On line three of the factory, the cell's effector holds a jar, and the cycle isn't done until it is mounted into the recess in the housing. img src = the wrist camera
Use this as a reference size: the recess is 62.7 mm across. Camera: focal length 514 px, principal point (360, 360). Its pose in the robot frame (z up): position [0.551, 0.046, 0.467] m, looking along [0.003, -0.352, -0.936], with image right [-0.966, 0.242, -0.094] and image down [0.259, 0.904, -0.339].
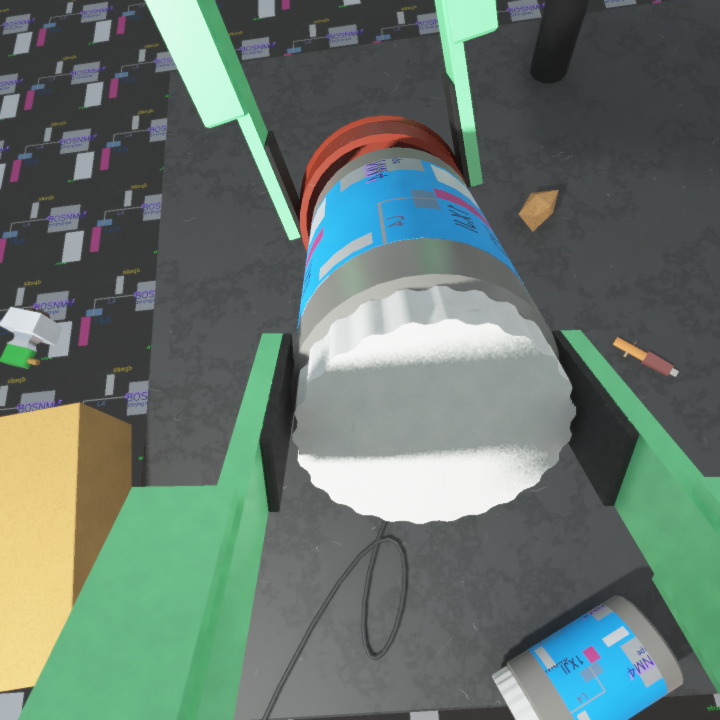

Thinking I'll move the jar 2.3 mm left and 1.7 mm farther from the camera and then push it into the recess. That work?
Yes. It's already straight, so go ahead.
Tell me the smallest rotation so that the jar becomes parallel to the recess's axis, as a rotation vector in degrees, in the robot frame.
[0, 0, 0]
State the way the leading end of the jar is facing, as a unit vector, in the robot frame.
[-0.13, -0.83, -0.54]
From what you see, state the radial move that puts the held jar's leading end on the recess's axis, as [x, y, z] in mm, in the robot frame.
[2.3, 0.7, -1.6]
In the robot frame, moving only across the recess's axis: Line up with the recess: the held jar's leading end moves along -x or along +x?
+x
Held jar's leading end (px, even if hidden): (393, 231)
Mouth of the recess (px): (385, 224)
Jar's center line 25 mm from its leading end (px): (398, 260)
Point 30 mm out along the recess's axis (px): (391, 258)
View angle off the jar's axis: 23°
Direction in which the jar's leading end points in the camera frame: [-0.02, -0.60, 0.80]
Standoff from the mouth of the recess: 11.8 mm
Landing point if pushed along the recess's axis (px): (390, 219)
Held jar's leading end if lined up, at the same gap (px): (387, 236)
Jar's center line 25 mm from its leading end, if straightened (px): (398, 261)
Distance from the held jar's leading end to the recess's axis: 2.9 mm
